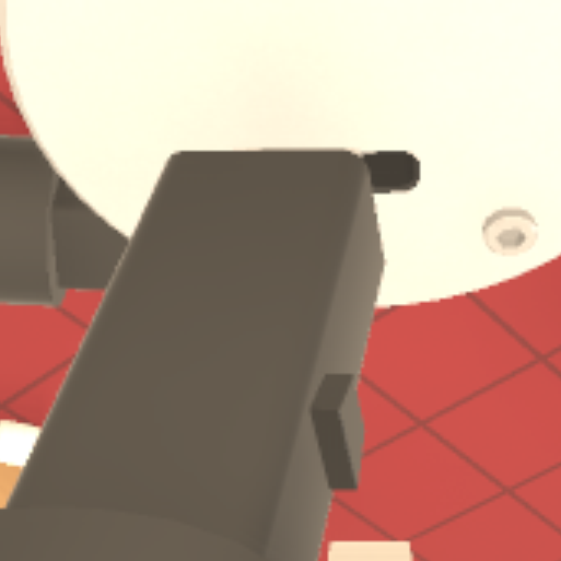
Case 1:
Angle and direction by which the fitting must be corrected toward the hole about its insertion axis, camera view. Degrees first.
7° clockwise

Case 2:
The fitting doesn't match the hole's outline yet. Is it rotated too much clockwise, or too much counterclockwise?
It's rotated too much counterclockwise.

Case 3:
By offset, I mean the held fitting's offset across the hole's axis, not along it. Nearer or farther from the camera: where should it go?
farther

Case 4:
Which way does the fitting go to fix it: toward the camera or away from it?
Away from the camera, 6.3 mm.

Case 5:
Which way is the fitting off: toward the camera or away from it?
Toward the camera, 6.3 mm.

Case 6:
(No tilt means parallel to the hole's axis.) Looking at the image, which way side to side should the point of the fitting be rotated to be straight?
Left

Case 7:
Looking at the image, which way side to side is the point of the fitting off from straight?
Right

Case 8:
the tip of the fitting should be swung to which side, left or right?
left

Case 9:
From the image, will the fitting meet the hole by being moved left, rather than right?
No

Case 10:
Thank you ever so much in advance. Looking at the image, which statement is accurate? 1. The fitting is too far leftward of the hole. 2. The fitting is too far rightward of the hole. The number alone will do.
1

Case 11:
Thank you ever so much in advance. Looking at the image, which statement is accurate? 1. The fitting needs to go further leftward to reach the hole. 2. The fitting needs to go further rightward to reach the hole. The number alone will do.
2
